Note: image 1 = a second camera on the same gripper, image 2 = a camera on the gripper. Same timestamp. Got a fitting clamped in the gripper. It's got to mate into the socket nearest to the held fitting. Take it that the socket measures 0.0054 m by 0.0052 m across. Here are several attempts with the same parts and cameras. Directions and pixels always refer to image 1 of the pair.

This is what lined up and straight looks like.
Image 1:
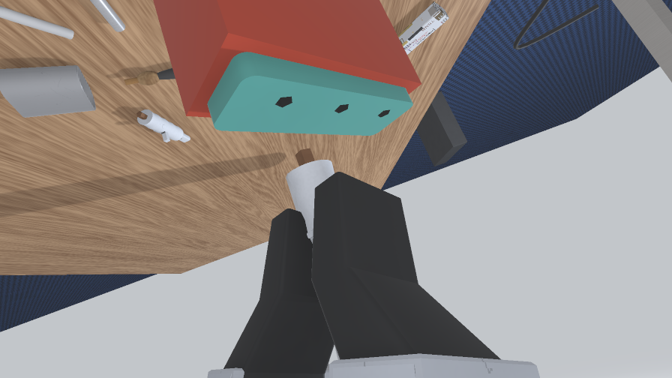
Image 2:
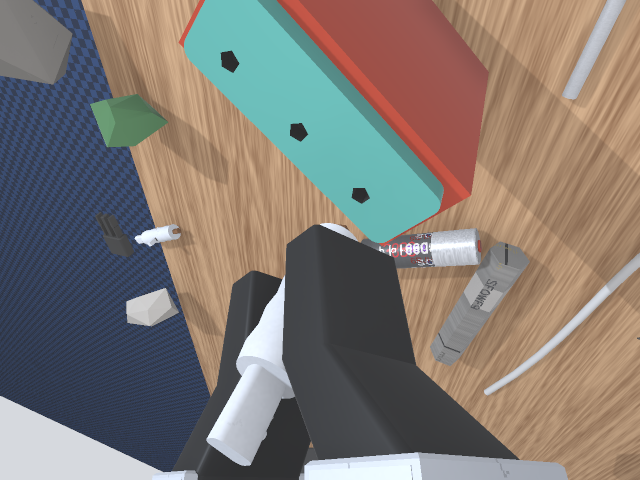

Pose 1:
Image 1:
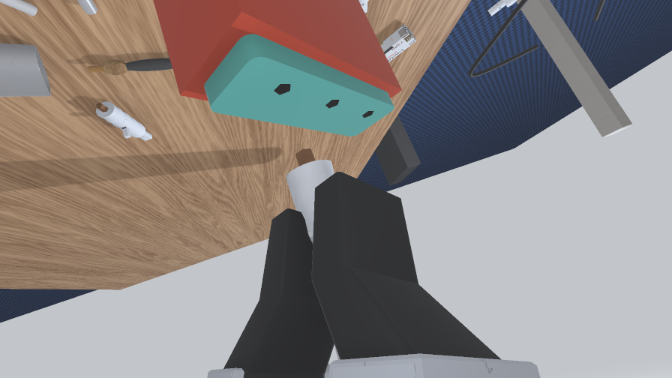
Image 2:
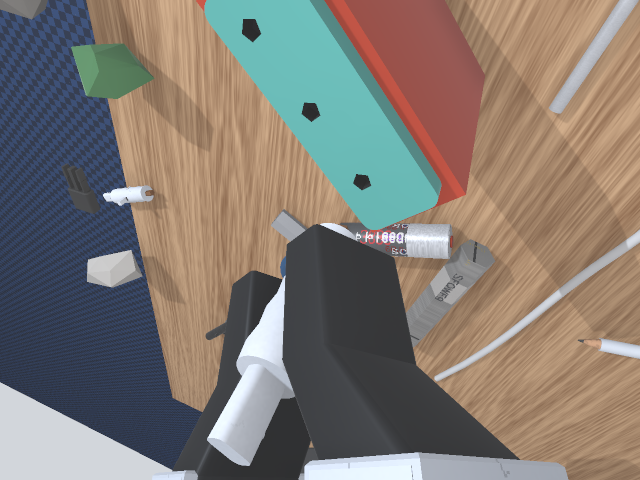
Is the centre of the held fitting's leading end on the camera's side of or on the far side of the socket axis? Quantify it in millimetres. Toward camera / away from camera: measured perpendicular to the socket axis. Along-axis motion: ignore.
Camera's side, 1.3 mm

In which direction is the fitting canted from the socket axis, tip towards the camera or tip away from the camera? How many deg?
0 degrees

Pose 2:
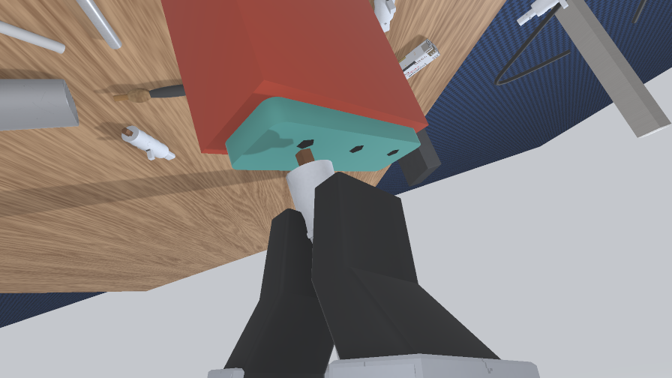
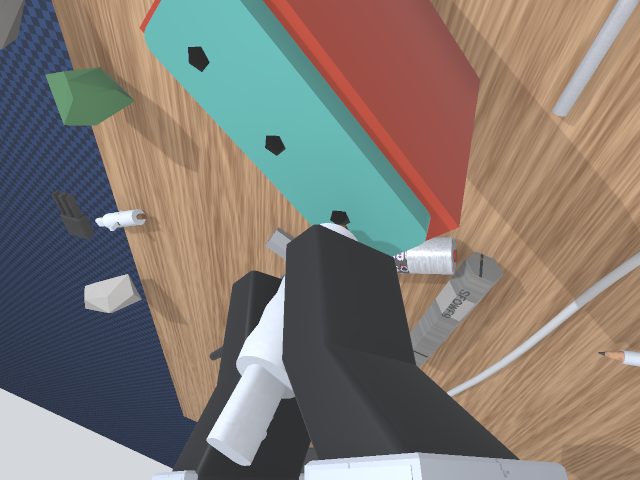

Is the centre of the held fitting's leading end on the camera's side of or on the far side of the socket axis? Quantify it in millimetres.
Camera's side, 1.5 mm

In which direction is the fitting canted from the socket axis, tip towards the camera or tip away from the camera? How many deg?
Towards, 1 degree
